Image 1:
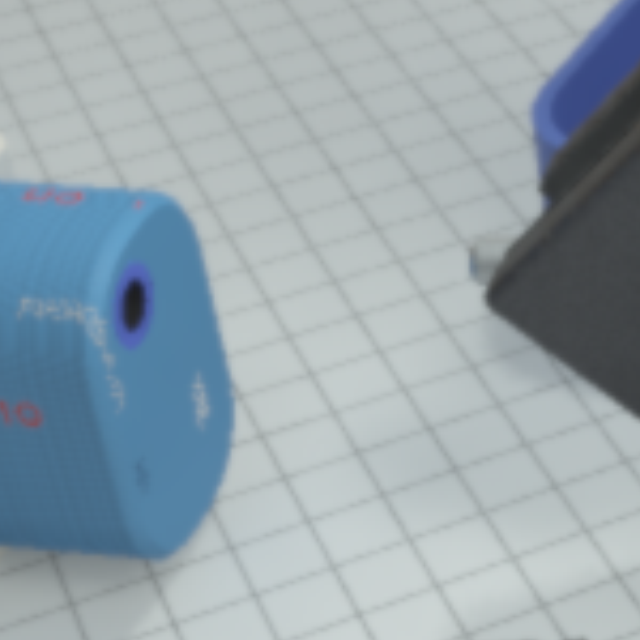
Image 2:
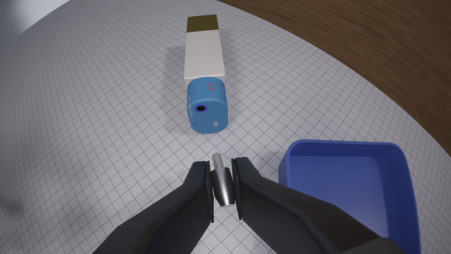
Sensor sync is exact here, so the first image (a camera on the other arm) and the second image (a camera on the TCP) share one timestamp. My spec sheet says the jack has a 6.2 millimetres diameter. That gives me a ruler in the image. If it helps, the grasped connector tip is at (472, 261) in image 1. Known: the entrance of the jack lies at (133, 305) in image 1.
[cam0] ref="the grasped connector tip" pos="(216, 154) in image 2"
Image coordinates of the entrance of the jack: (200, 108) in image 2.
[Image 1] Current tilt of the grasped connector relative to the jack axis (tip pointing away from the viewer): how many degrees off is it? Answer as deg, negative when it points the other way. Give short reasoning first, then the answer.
Tip at (472, 261)
10 mm back along its center line: (560, 261)
If it were straight, that would be at (558, 268)
The difference has a component of 2.2 px away from the viewer
At about 2.43 px/mm, that's 2.2 / 2.43 = 0.9 mm
Its rear end leans asin(0.9 / 10) = 5° that way, so its tip points toward the viewer
=> -5

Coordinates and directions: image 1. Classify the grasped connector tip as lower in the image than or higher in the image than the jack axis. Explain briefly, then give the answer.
Tip at (472, 261), jack at (133, 305)
Gap along the axis ≈ 37.8 mm
Pushed straight in, it lands at (155, 239)
Its miss has a component of 67.5 px toward the top of the picture
Scale that way ≈ 8.77 px/mm
Offset = 67.5 / 8.77 = 7.7 mm
=> Higher

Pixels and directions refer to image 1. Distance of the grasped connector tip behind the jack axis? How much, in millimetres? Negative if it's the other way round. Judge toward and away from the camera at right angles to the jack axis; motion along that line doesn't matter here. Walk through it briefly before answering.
Image 1: tip at (472, 261), jack at (133, 305)
Image 2: tip at (216, 154), jack at (200, 108)
Let g be the gap along the axis, d the offset away from image 1's camera, and s the offset downward in image 1
s ≈ -7.7 mm
In image 1 it looks 35.8 mm out along the axis: 0.9 g + 0.43 d + 0.01 s = 35.8
In image 2 it looks 7.6 mm across the axis (right is positive): 0.85 d - 0.53 s = 7.6
Solving: g = 37.9 mm, d = 4.1 mm
=> 4.1
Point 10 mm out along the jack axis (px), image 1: (217, 311)
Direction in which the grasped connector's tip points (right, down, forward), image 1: [-1.00, 0.00, 0.04]
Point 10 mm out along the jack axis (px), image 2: (201, 120)
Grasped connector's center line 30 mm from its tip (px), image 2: (227, 203)
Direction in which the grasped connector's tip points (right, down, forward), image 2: [-0.22, -0.82, 0.53]
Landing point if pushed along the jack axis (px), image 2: (211, 104)

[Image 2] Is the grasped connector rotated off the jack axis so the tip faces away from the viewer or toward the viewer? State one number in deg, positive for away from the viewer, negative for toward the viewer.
1

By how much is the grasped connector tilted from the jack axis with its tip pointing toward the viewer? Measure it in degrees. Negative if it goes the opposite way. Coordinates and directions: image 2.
-1

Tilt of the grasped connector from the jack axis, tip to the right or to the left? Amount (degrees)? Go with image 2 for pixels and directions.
Left, 7°

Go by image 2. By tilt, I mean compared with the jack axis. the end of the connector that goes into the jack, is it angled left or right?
left

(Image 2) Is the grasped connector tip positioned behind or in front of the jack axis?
In front

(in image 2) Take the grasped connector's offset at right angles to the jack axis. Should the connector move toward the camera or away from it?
away
